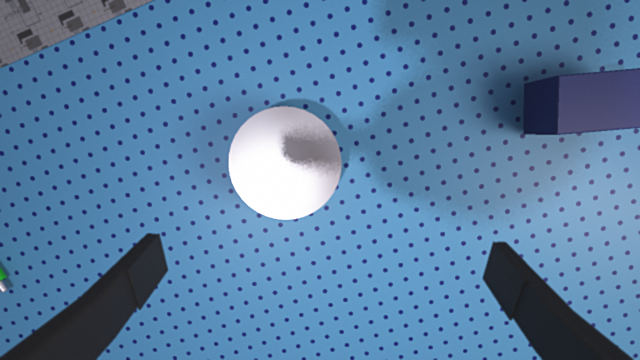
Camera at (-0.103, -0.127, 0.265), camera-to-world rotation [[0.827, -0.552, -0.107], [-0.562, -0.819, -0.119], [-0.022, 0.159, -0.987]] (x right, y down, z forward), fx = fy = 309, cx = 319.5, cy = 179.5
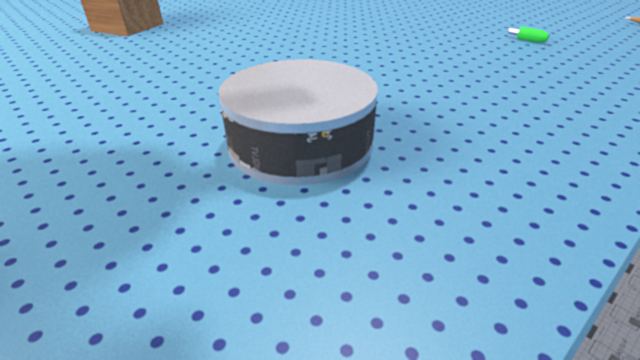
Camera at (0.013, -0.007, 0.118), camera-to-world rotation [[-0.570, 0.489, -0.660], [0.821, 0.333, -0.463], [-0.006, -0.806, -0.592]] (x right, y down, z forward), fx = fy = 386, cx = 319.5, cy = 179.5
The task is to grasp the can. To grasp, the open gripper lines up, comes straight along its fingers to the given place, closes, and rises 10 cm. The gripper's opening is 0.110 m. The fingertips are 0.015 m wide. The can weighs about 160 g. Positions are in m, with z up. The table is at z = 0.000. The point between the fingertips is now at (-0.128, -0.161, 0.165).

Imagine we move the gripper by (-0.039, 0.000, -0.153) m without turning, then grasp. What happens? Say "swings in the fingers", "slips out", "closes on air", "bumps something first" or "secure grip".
slips out

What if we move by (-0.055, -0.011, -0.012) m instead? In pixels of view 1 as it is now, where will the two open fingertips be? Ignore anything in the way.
(91, 332) and (363, 340)

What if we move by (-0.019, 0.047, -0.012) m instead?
(64, 166) and (361, 172)

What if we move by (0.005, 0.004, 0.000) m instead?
(167, 235) and (493, 243)
